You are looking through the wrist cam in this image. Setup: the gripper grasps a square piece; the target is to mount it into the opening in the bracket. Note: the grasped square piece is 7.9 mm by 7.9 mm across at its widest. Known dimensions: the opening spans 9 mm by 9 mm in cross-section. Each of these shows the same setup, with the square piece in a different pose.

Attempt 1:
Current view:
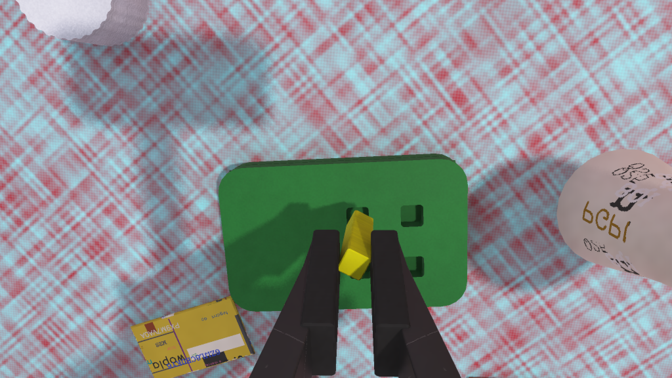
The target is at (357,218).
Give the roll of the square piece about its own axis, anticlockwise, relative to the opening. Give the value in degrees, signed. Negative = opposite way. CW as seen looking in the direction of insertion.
-30

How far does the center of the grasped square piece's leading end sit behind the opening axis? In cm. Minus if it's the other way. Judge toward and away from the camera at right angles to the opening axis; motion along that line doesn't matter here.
-0.26

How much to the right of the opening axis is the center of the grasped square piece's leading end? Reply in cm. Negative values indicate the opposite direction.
0.08
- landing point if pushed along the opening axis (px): (359,211)
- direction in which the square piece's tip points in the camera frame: [0.10, -0.26, 0.96]

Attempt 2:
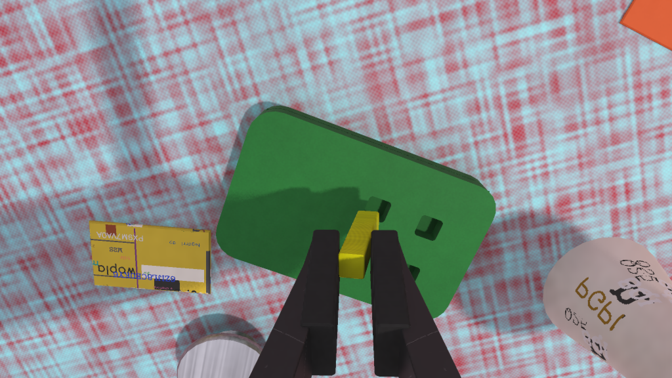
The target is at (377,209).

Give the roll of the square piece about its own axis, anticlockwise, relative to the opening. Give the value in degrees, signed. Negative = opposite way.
21

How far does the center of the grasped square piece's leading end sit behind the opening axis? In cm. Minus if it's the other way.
0.04

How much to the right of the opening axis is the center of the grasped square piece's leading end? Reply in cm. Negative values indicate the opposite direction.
-0.39
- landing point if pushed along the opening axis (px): (367,212)
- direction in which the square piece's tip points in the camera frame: [0.20, -0.30, 0.93]

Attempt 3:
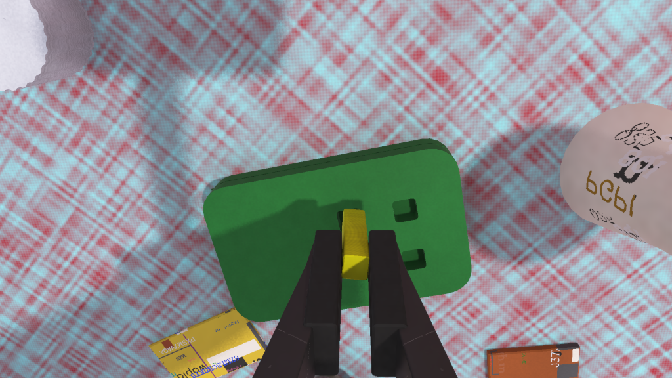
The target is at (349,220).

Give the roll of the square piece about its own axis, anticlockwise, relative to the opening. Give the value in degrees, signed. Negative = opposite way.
-17

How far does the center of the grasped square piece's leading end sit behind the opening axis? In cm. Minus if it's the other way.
-0.41

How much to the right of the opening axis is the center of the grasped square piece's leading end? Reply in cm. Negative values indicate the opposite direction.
0.14
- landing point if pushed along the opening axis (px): (353,210)
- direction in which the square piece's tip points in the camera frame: [0.02, -0.33, 0.94]

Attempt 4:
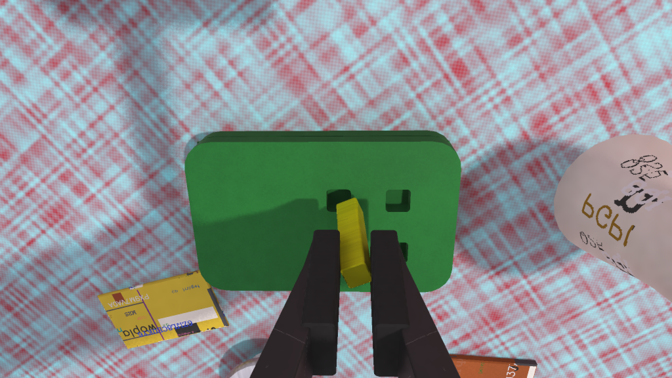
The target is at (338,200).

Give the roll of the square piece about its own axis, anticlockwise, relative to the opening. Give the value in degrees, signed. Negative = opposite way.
22

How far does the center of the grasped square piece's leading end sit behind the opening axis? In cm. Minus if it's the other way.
0.19

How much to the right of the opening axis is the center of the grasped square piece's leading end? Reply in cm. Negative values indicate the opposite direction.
0.42
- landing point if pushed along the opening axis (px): (349,206)
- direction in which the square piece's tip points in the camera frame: [-0.03, -0.50, 0.87]

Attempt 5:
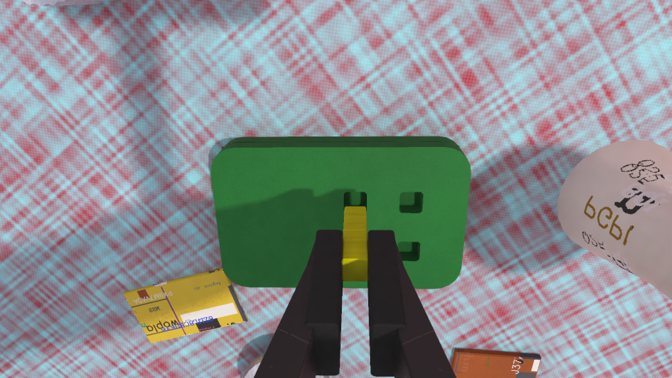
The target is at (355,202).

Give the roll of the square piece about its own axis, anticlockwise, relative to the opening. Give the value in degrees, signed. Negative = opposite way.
0

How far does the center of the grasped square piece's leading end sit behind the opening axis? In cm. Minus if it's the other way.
0.00

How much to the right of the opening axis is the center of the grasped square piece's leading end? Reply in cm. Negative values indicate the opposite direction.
0.00
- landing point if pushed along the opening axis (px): (355,202)
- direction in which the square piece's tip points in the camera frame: [0.04, -0.38, 0.92]

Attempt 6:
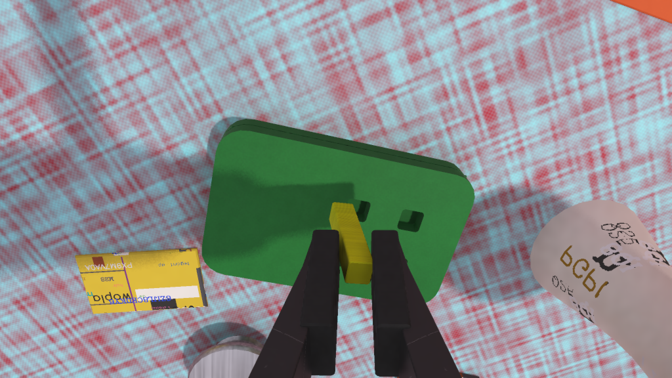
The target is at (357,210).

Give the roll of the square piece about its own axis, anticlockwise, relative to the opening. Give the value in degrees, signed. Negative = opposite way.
3

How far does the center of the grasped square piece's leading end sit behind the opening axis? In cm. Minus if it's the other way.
-0.49

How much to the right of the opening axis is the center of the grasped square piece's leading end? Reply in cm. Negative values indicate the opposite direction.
-0.60
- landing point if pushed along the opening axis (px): (339,201)
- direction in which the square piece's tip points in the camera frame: [-0.14, -0.44, 0.89]

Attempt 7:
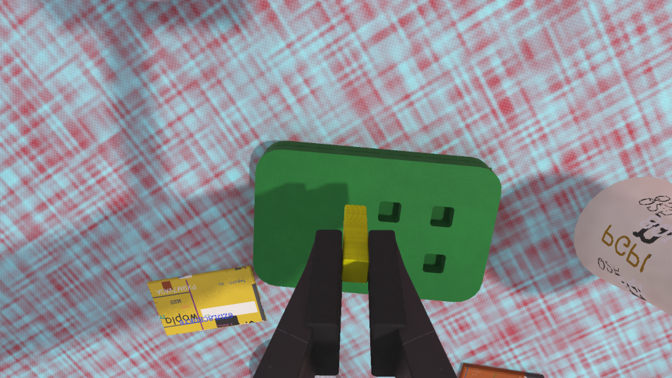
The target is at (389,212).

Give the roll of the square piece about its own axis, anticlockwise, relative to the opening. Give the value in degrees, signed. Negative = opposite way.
1

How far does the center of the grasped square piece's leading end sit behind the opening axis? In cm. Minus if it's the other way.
-0.89

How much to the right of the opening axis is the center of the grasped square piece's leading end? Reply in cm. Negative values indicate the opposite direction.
-1.34
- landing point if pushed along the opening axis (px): (354,195)
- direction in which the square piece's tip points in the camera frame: [0.03, -0.40, 0.91]

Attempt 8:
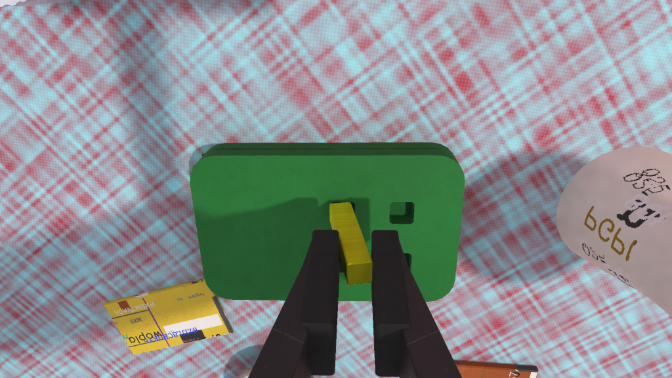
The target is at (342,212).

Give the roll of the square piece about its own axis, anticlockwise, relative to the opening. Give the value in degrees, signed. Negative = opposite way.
0

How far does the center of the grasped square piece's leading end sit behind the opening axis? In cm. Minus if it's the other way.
-0.14

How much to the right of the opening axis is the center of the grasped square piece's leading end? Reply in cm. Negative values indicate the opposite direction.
-0.10
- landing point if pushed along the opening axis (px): (340,209)
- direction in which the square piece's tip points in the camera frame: [-0.15, -0.45, 0.88]
